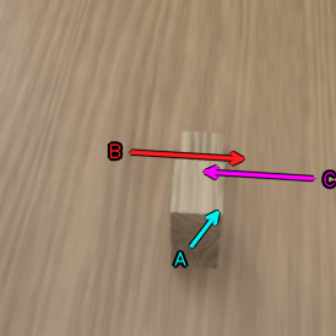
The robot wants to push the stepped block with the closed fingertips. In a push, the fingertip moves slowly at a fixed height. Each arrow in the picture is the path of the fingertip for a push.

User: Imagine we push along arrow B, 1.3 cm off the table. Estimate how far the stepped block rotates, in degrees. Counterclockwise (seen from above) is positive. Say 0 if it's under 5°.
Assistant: -45
